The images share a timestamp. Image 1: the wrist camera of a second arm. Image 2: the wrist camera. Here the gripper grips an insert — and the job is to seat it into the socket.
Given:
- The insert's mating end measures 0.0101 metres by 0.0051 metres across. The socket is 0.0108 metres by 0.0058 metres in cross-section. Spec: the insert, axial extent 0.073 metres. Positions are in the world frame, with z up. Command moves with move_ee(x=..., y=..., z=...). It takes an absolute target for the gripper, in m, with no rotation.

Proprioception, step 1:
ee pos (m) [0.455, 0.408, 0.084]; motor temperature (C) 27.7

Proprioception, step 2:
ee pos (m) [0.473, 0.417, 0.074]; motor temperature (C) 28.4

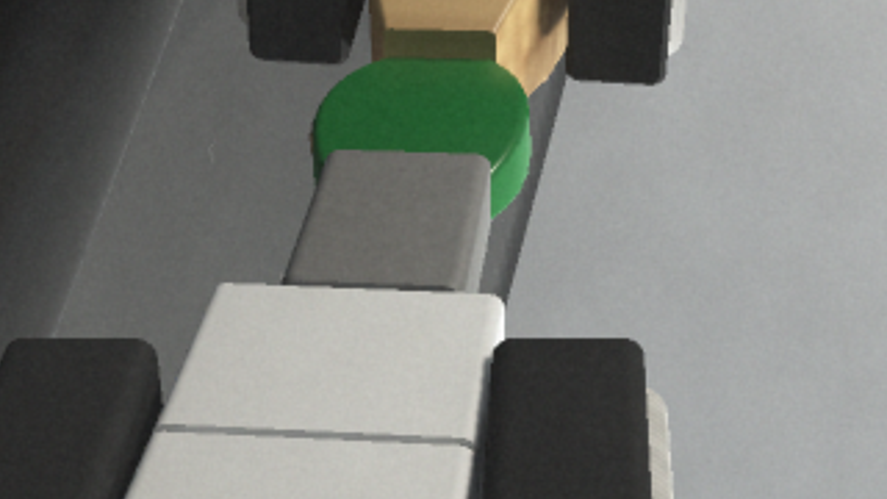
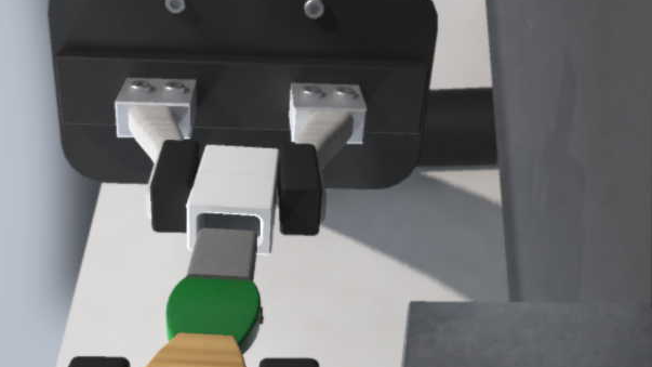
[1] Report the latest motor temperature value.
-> 28.4 C

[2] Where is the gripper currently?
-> [0.473, 0.417, 0.074]

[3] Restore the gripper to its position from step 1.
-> move_ee(x=0.455, y=0.408, z=0.084)
